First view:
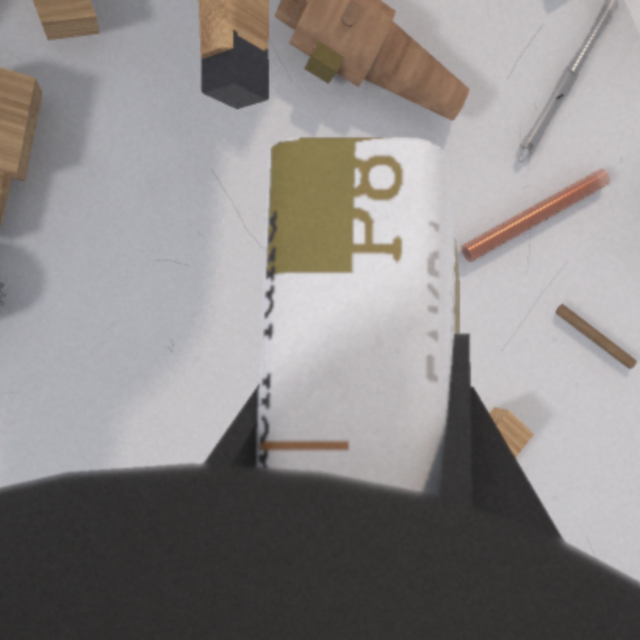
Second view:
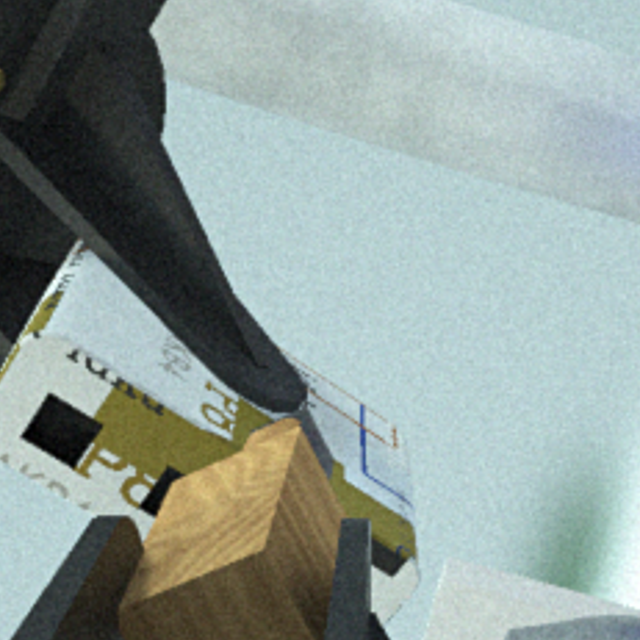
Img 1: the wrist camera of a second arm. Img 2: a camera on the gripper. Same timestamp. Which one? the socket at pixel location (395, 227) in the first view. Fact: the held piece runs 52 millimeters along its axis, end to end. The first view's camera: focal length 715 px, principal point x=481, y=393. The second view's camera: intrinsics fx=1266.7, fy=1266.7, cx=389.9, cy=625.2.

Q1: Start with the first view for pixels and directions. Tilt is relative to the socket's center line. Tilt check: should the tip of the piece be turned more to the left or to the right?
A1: left
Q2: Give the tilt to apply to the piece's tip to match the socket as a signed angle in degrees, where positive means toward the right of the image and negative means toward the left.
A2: -3°
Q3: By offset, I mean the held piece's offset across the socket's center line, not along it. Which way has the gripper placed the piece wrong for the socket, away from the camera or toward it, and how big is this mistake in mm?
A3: Away from the camera, 9 mm.
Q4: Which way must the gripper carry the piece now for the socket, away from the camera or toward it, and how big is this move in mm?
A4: Toward the camera, 9 mm.
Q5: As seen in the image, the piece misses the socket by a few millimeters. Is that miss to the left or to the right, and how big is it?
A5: To the left, 26 mm
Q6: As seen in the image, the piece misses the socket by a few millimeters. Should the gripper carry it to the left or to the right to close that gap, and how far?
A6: To the right, 26 mm
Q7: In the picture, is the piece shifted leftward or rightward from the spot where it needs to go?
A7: It's shifted leftward.
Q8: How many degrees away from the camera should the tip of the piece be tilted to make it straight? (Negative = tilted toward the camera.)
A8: -6°
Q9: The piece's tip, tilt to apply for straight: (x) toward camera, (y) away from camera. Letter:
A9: x
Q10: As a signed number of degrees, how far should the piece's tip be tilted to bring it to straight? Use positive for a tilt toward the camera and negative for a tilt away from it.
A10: +6°
